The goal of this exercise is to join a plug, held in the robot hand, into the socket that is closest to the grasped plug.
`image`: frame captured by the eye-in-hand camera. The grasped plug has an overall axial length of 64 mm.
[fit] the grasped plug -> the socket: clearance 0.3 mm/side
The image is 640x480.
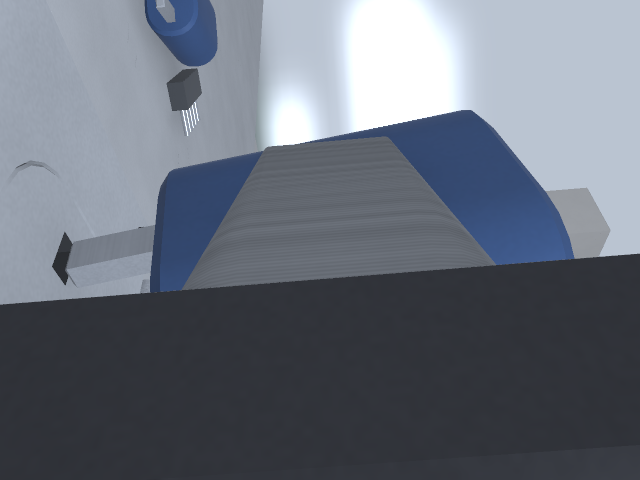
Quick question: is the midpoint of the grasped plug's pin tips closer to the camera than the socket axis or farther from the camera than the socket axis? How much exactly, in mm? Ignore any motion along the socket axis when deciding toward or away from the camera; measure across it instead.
0 mm
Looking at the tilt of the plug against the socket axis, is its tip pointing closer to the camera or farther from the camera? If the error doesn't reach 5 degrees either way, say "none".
none
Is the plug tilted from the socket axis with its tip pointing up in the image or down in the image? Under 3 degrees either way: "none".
Down
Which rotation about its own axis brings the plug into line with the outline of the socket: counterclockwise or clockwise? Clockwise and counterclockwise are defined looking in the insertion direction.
Counterclockwise
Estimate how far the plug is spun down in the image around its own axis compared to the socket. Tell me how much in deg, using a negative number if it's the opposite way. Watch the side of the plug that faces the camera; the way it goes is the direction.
-6.9
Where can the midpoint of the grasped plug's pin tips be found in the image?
(58, 319)
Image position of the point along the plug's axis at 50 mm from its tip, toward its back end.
(410, 244)
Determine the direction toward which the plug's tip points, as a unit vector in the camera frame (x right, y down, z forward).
[-0.98, 0.21, -0.04]
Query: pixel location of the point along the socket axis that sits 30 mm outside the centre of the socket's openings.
(260, 302)
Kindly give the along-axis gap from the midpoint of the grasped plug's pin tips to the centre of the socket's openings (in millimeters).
2 mm
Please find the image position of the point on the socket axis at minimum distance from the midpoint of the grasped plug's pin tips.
(58, 318)
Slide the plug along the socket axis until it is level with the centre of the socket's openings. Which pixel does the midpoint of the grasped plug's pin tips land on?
(44, 320)
